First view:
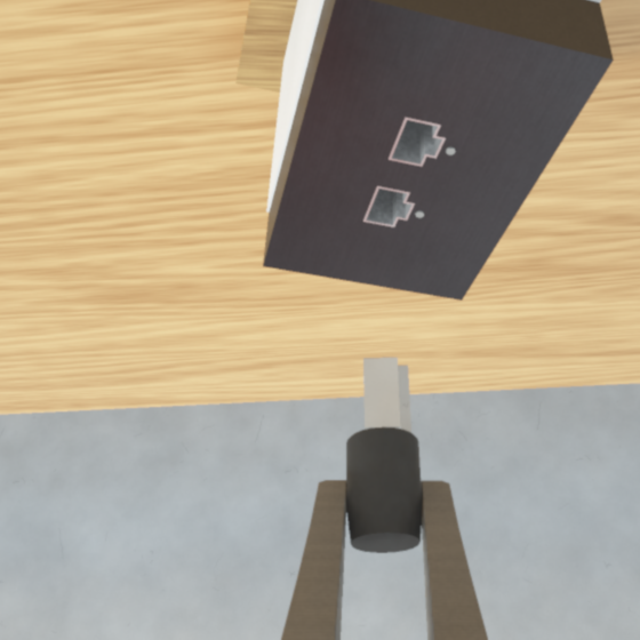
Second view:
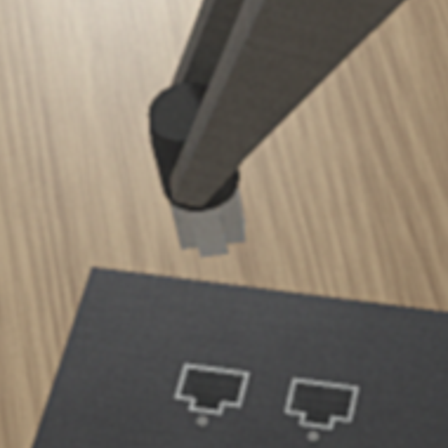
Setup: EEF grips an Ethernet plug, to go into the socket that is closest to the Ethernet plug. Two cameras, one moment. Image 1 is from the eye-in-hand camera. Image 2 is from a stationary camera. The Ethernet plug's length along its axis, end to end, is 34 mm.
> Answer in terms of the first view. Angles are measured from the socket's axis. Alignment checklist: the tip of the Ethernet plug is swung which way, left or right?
left
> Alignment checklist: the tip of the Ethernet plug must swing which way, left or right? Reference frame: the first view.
right
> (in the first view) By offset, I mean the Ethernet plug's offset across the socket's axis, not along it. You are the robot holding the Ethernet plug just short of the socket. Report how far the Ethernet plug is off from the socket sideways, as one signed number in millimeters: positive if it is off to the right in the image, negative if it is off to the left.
-1.1 mm
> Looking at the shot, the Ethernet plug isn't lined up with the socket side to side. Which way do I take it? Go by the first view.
Right
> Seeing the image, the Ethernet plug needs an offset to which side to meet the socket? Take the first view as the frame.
The right
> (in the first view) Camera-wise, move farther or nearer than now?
Farther
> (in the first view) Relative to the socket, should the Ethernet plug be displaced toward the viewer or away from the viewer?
Away from the viewer
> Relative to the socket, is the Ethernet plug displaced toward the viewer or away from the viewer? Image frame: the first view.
Toward the viewer
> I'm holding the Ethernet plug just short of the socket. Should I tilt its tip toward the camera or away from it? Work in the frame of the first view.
Away from the camera.
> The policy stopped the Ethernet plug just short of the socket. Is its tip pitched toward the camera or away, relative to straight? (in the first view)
Its tip is pitched toward the camera.
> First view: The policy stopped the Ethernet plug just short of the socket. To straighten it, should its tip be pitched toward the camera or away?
Its tip should be pitched away from the camera.
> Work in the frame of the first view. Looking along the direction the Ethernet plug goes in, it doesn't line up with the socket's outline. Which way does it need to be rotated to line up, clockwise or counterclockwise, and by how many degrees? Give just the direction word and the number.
clockwise 16
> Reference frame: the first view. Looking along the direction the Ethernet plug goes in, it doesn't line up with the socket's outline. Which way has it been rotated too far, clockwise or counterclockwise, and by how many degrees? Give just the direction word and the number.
counterclockwise 16
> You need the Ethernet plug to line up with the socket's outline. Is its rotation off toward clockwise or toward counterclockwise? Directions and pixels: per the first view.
It's off toward counterclockwise.
